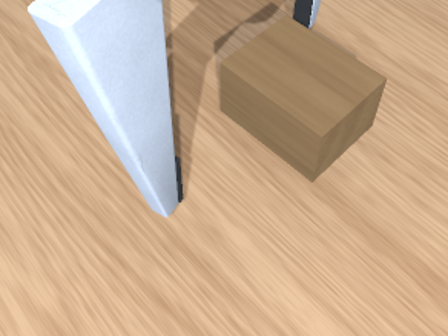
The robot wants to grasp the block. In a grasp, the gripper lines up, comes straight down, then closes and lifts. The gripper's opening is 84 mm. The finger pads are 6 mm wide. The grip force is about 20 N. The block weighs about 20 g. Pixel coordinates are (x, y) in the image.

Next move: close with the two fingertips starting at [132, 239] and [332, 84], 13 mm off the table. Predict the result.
A finger hits the block on the way in.
